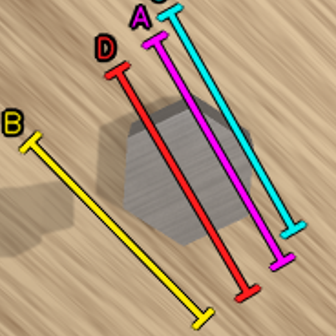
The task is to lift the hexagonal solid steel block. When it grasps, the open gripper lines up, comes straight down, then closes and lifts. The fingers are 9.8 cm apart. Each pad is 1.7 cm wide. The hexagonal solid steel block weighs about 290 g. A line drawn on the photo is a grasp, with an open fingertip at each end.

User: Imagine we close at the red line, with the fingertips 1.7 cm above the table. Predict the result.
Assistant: It's held firmly, and lifts cleanly.
